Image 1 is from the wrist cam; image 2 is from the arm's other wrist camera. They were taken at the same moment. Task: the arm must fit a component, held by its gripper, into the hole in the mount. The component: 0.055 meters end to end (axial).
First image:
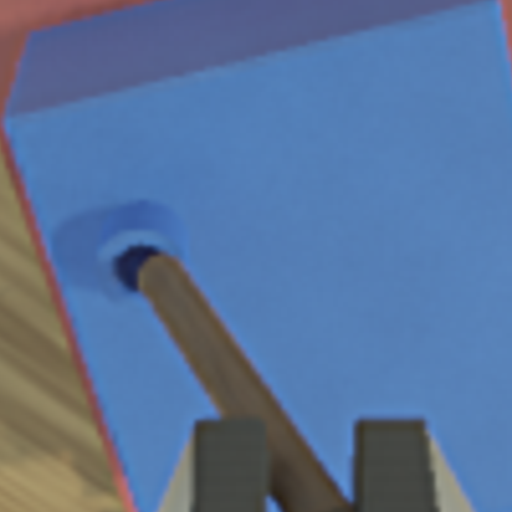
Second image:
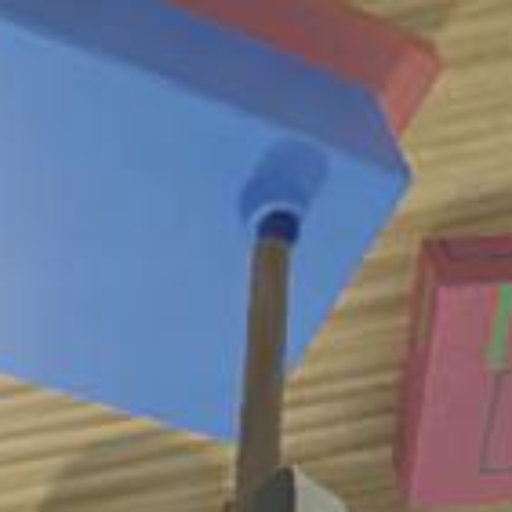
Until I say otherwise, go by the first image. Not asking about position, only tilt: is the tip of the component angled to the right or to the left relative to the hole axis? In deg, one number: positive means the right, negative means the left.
-17

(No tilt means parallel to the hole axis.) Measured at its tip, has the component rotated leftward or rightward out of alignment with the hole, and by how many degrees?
Leftward, 17°

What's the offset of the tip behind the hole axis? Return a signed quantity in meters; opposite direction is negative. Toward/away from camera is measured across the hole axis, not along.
-0.0005

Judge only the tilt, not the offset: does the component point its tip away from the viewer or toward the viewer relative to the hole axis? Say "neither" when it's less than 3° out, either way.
away

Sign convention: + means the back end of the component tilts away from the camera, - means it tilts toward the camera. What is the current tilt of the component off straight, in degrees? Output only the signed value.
-4
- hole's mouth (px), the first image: [141, 271]
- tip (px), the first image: [161, 277]
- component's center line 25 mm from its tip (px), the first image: [228, 377]
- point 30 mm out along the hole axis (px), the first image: [127, 407]
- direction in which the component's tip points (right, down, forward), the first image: [-0.29, -0.44, 0.85]
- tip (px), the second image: [271, 252]
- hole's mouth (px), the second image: [279, 232]
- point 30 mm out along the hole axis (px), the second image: [312, 355]
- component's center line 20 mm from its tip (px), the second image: [264, 359]
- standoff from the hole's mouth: 0.0020 m
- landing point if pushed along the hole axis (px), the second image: [269, 244]
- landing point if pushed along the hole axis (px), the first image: [162, 269]
